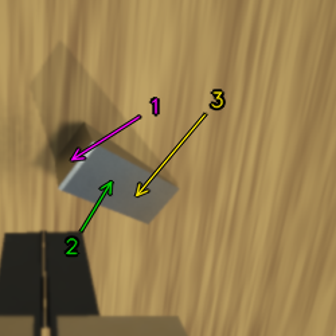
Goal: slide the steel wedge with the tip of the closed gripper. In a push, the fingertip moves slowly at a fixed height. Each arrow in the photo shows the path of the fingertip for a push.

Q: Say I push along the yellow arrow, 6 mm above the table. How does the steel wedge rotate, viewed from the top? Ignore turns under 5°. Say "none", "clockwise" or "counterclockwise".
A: clockwise
